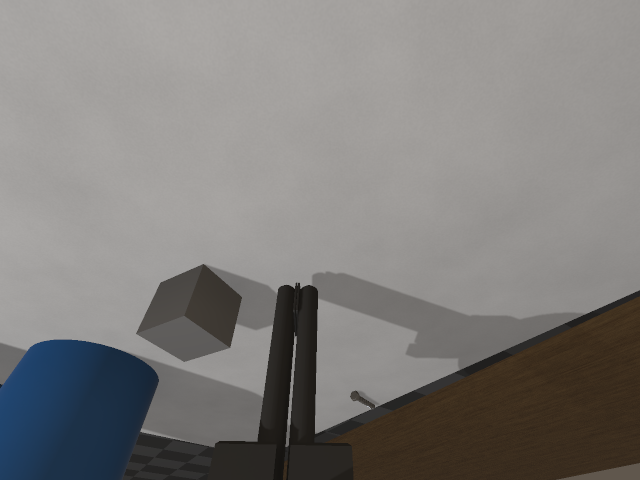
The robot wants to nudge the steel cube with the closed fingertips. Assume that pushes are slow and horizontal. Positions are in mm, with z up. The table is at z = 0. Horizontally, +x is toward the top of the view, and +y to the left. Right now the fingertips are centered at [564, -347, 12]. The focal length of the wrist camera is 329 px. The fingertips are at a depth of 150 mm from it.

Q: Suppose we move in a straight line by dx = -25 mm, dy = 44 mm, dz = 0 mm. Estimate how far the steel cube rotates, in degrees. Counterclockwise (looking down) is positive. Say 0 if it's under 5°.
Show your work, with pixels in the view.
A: The push goes from [298, 296] to [213, 325].
In the view, it goes mostly left.
The center of mass is at [193, 313].
The push's line passes below the center of mass.
Pushing left, below the center of mass, turns it clockwise.
Answer: -53

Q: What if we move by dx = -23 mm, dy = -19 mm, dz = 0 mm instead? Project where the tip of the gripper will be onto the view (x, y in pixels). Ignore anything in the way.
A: [339, 325]

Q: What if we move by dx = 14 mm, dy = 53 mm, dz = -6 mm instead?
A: [178, 263]

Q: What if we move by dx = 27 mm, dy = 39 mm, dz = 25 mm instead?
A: [178, 305]

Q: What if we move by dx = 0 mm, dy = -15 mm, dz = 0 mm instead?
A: [331, 296]
